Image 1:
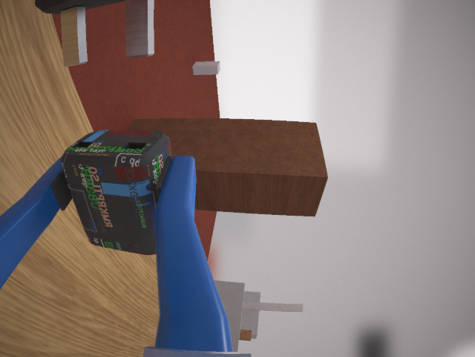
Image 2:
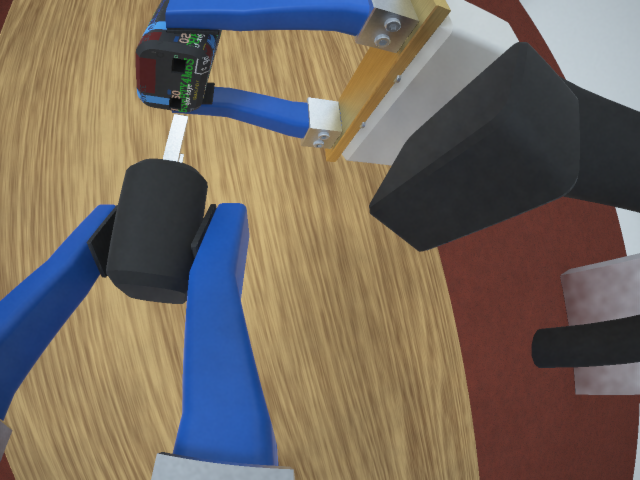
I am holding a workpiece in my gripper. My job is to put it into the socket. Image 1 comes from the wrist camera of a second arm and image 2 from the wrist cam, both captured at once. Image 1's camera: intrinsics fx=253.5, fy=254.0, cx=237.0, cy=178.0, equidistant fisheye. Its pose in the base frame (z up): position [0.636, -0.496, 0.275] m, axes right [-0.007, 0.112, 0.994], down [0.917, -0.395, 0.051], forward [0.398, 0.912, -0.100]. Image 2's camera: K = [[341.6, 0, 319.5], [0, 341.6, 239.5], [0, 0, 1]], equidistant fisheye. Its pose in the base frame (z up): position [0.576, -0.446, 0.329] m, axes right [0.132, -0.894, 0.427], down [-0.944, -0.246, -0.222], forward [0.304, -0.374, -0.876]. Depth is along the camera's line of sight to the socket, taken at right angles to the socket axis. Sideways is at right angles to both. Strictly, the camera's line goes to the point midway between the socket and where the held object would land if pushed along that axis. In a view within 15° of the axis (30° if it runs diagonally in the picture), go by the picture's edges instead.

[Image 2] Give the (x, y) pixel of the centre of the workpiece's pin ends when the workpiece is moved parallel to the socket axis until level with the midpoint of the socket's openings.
[196, 74]
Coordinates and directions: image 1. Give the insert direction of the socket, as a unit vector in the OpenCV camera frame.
[-0.04, 0.86, 0.50]
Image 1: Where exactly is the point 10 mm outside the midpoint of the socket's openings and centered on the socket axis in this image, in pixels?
[102, 117]
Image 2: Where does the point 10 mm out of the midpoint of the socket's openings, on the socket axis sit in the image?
[170, 106]
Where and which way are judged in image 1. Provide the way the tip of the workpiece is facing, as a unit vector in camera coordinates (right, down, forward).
[-0.03, 0.86, 0.50]
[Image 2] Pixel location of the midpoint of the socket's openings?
[176, 86]
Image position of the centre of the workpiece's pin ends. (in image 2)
[179, 140]
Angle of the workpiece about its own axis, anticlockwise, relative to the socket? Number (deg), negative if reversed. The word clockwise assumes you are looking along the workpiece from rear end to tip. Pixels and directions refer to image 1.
0
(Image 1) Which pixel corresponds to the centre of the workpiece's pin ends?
[105, 60]
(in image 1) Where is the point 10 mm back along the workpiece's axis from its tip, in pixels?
[103, 25]
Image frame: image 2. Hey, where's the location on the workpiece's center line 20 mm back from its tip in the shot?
[166, 197]
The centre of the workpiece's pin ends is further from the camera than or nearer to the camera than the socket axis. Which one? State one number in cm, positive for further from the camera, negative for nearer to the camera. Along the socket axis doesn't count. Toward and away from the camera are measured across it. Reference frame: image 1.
-1.0
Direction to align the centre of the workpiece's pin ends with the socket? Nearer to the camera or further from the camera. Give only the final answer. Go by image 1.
Further
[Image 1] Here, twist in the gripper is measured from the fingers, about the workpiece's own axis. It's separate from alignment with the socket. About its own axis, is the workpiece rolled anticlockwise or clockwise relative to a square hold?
Clockwise
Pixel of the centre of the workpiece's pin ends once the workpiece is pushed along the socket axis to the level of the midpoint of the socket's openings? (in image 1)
[117, 154]
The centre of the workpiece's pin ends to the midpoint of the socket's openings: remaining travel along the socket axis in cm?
2.9 cm
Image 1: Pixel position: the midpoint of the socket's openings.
[106, 144]
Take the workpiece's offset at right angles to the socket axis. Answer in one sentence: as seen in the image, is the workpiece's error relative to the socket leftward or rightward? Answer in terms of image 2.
Its error is rightward.
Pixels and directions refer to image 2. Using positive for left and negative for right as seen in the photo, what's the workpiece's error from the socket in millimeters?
-6 mm
